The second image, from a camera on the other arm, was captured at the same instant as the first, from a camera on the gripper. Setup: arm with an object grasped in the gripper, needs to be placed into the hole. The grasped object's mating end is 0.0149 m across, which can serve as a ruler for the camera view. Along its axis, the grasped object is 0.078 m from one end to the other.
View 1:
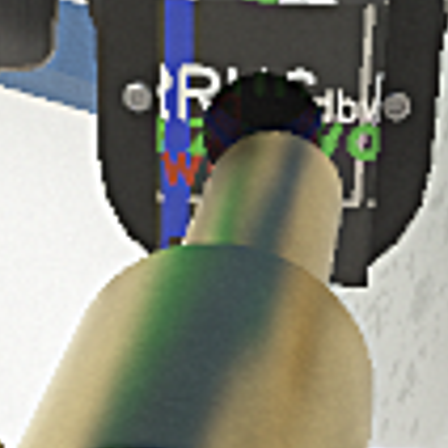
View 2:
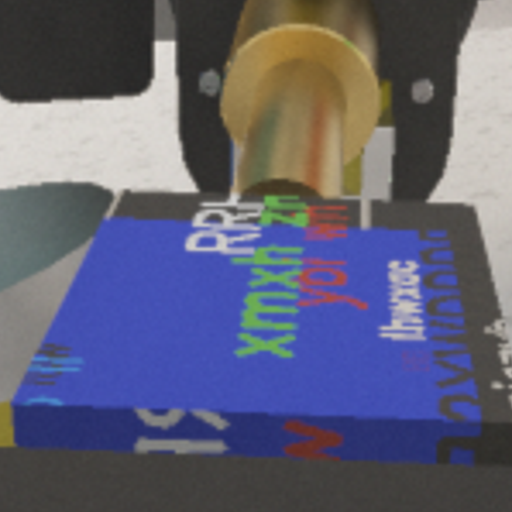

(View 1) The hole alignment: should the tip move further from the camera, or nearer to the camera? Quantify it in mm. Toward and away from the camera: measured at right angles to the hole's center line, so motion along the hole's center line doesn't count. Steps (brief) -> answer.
View 1: tip at [274, 197], hole at [263, 132]
View 2: tip at [281, 231], hole at [278, 305]
Let g be the gap along the axis, d the offset away from view 1's camera, and s the offset to the right in view 1
s ≈ 1.4 mm
In view 1 it looks 7.0 mm out along the axis: 0.31 g + 0.95 d - 0.01 s = 7.0
In view 2 it looks 9.6 mm out along the axis: 0.43 g + 0.07 d - 0.9 s = 9.6
Solving: g = 25.4 mm, d = -0.9 mm
Final answer: 0.9 mm further
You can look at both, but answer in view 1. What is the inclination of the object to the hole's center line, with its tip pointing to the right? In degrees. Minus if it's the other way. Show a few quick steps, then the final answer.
Tip at [274, 197]
50 mm back along its center line: [210, 419]
If it were straight, that would be at [275, 417]
The difference has a component of 65.0 px to the left
At about 12.52 px/mm, that's 65.0 / 12.52 = 5.2 mm
Its rear end leans asin(5.2 / 50) = 6° that way, so its tip points to the right
Final answer: +6
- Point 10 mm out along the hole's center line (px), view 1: [262, 159]
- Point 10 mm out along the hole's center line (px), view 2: [283, 269]
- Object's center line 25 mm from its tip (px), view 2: [293, 151]
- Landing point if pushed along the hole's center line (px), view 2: [269, 315]
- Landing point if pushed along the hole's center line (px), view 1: [274, 125]
